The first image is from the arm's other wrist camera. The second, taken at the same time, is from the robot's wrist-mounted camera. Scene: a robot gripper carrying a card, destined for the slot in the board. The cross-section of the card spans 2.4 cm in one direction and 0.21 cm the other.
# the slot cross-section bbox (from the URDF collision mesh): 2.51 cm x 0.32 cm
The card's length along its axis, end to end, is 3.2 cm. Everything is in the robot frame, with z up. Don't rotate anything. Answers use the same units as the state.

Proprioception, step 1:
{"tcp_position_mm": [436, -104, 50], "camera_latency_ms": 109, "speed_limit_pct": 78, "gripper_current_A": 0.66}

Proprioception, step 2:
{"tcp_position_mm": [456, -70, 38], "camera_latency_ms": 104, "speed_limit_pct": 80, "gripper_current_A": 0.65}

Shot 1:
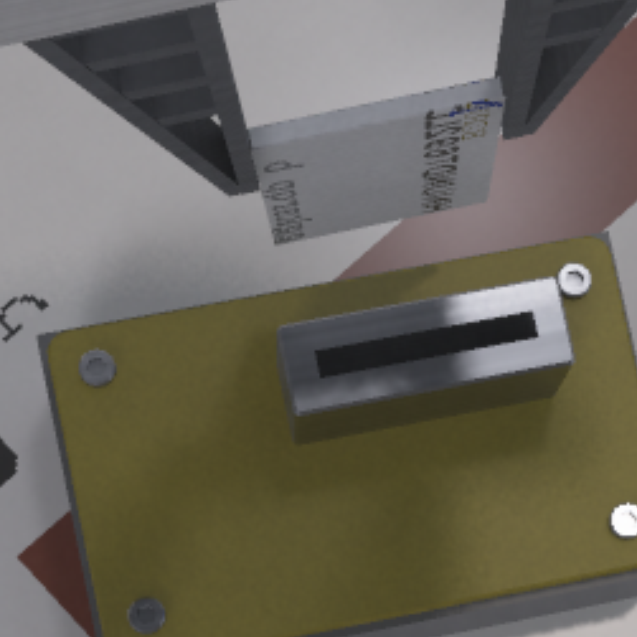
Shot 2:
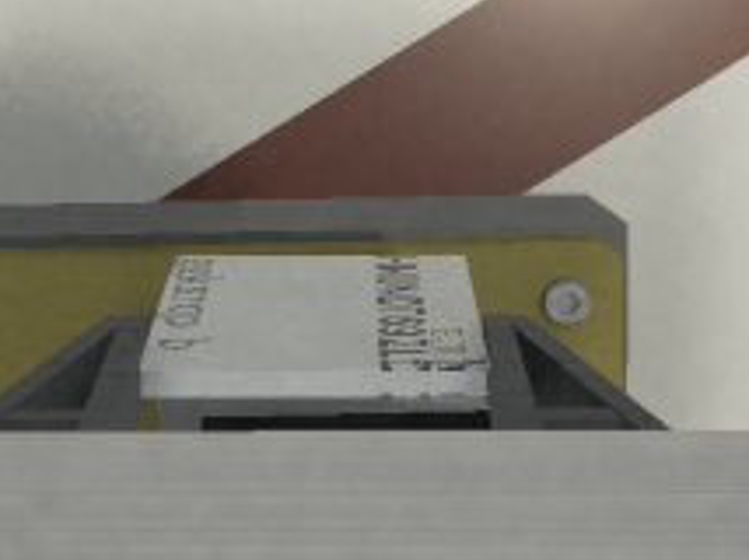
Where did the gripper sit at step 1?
[436, -104, 50]
